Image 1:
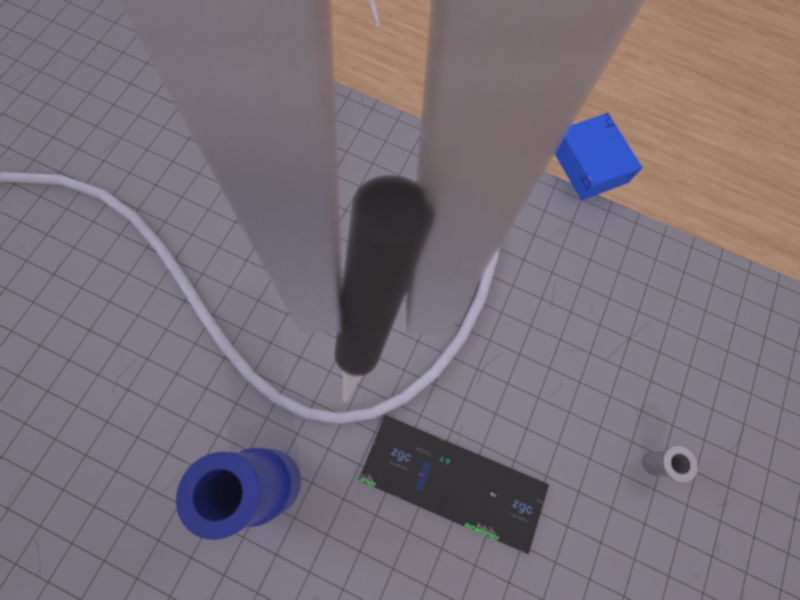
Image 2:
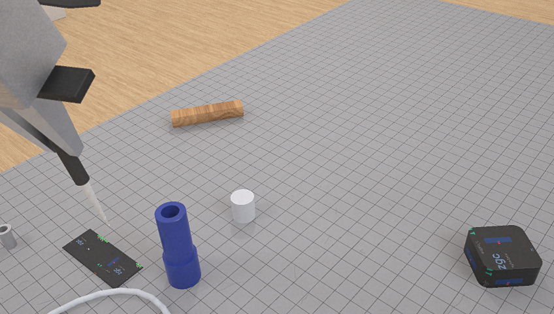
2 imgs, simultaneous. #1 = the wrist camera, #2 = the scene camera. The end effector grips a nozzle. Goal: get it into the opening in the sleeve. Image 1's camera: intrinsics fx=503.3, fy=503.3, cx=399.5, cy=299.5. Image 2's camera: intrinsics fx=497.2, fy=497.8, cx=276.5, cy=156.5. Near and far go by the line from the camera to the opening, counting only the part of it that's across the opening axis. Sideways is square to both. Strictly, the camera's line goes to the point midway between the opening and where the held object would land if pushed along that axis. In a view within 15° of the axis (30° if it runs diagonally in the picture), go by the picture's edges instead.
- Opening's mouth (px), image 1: (217, 494)
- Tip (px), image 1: (345, 400)
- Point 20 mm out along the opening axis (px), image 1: (193, 500)
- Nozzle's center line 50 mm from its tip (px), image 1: (359, 346)
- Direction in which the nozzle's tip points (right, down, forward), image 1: [-0.15, 0.40, 0.90]
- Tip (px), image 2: (108, 225)
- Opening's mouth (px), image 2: (170, 211)
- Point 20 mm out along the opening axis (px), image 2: (165, 190)
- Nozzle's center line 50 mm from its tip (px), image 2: (79, 174)
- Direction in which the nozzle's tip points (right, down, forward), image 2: [0.16, 0.74, 0.65]
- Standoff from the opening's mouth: 2.3 mm
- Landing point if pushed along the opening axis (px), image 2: (109, 227)
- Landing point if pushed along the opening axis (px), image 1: (345, 401)
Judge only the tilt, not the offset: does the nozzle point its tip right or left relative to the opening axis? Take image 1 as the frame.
Left
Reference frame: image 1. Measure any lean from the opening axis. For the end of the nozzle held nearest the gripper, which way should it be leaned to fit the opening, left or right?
left
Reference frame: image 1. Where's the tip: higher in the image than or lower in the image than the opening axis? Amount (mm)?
Higher, 26.1 mm
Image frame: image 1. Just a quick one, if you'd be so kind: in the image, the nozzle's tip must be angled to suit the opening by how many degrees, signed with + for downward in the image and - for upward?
-6°
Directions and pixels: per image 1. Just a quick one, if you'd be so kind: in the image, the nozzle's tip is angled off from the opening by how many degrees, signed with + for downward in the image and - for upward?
+6°
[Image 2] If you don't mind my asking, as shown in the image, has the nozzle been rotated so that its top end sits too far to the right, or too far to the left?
Its top end sits 8° too far to the left.
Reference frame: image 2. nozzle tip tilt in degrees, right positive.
8
